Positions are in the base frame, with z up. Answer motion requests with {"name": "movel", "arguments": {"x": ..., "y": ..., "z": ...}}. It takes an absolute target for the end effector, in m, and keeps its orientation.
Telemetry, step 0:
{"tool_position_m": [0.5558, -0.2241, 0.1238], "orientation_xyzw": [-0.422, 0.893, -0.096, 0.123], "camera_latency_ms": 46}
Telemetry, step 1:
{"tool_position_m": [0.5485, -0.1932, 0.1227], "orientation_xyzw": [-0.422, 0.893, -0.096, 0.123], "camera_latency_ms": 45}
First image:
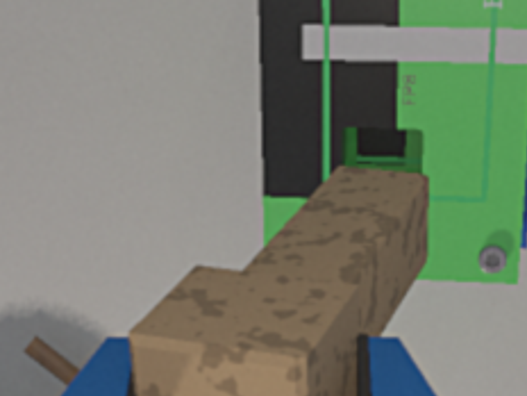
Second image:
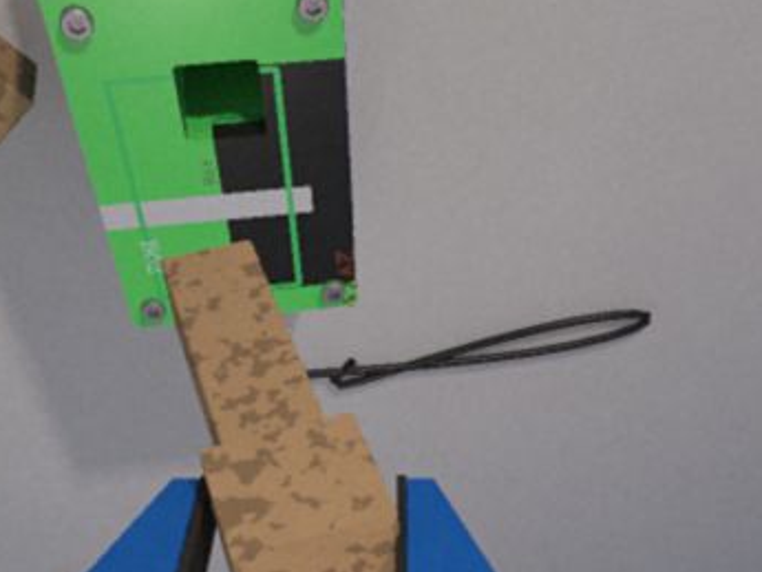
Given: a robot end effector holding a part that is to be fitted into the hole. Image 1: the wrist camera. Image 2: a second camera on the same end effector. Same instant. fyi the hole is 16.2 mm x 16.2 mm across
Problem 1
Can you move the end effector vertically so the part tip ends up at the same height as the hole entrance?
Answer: {"name": "movel", "arguments": {"x": 0.5485, "y": -0.1932, "z": 0.0768}}
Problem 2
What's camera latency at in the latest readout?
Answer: 45 ms
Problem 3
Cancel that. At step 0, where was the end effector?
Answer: [0.5558, -0.2241, 0.1238]
